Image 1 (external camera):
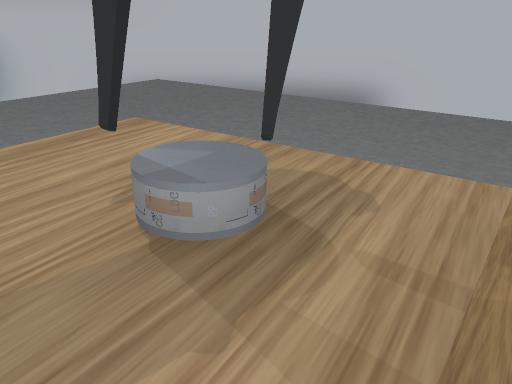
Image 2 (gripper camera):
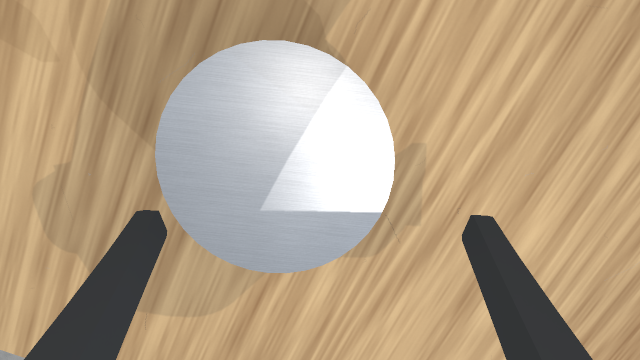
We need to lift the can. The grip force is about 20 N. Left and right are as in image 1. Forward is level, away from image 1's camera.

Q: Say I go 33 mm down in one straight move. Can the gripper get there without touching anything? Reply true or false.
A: false
